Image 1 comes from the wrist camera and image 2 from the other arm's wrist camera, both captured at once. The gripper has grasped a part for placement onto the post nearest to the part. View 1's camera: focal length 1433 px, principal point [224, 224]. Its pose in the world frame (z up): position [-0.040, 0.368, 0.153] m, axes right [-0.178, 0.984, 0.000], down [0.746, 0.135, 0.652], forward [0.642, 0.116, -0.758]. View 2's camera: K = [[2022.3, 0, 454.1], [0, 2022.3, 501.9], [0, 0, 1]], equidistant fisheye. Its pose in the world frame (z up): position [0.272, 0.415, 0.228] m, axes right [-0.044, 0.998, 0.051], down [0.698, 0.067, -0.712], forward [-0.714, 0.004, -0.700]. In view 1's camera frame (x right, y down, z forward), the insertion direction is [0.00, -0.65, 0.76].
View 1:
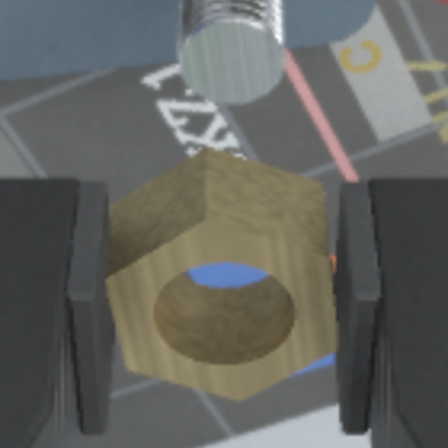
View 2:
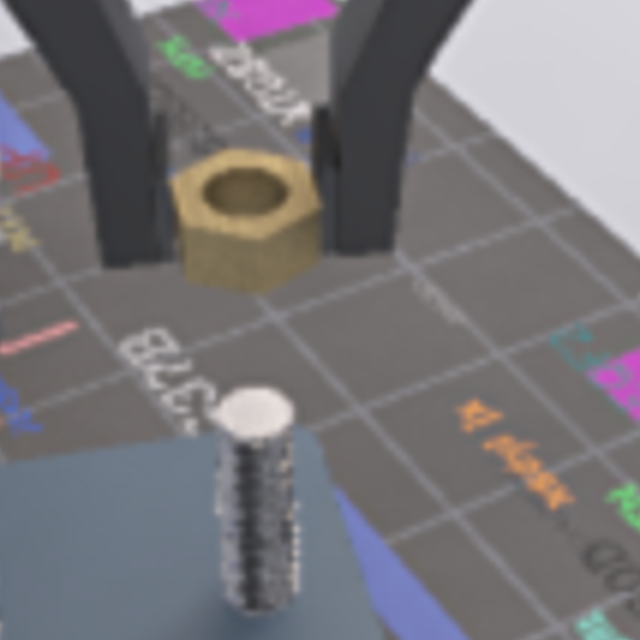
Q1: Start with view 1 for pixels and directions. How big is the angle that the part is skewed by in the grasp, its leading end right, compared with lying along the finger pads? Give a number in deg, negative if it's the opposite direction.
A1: 0
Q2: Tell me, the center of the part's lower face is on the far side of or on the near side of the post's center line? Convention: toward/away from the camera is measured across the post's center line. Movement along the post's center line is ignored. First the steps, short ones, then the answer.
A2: View 1: leading end at [224, 238], post at [231, 64]
View 2: leading end at [246, 250], post at [254, 412]
Let g be the gap along the axis, d the offset away from view 1's camera, and s the offset to the right in view 1
s ≈ -0.8 mm
In view 1 it looks 16.0 mm out along the axis: 0.56 g + 0.83 d = 16.0
In view 2 it looks 23.0 mm out along the axis: 0.74 g - 0.67 d + 0.04 s = 23.0
Solving: g = 30.2 mm, d = -1.1 mm
Answer: near side
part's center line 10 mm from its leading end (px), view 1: [224, 314]
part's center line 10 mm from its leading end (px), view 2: [245, 193]
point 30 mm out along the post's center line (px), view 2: [251, 254]
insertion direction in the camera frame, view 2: [-0.05, 0.71, 0.70]
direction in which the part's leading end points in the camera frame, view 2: [-0.05, 0.71, 0.70]
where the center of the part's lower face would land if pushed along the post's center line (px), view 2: [249, 407]
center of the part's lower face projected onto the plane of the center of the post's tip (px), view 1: [224, 55]
